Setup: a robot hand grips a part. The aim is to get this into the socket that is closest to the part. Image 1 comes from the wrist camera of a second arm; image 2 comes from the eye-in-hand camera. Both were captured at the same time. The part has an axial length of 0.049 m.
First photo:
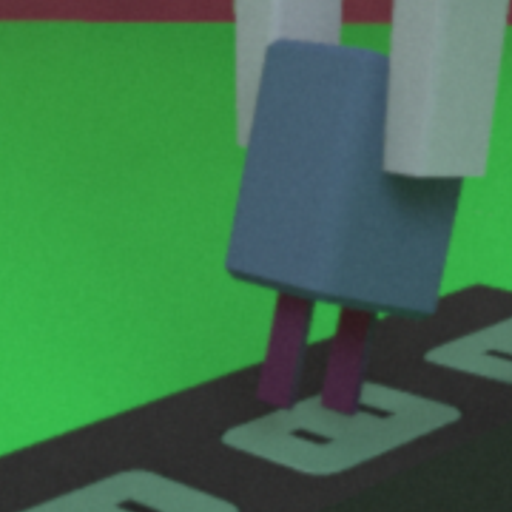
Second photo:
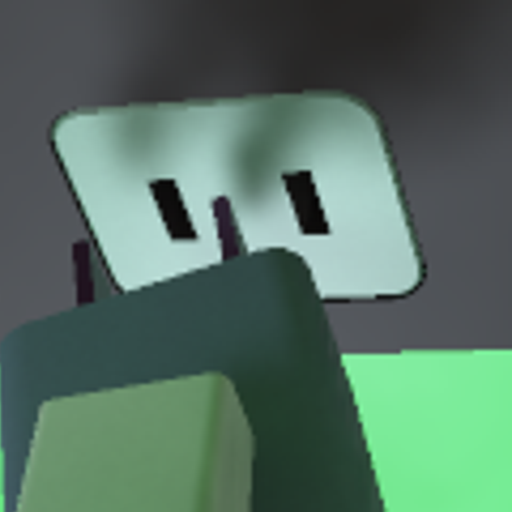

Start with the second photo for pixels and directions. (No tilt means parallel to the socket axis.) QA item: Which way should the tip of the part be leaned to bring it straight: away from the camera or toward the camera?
The tip should be leaned 11° toward the camera.
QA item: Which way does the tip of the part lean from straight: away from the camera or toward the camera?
The tip leans 11° away from the camera.
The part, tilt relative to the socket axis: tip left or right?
left
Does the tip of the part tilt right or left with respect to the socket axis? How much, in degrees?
19° left
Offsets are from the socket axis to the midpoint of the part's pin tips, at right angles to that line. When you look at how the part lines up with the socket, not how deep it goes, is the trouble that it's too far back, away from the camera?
Yes
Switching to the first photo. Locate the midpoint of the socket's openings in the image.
[342, 423]
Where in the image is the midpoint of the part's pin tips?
[307, 409]
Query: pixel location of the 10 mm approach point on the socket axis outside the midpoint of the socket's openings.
[337, 359]
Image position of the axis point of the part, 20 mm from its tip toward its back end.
[335, 272]
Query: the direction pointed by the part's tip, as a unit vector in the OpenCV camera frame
[-0.22, 0.96, 0.16]
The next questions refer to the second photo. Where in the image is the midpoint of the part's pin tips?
[159, 242]
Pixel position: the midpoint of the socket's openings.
[239, 207]
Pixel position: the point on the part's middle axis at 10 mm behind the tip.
[172, 317]
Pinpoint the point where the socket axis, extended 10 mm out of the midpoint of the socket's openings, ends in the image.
[212, 287]
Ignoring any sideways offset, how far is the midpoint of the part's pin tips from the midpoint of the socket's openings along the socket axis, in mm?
4 mm
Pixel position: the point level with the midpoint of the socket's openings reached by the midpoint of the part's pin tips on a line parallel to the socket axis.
[171, 209]
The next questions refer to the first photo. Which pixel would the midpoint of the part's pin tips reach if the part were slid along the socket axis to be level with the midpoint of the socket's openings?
[309, 436]
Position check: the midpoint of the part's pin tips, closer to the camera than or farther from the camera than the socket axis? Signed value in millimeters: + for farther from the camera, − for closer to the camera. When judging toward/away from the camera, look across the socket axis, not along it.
-4
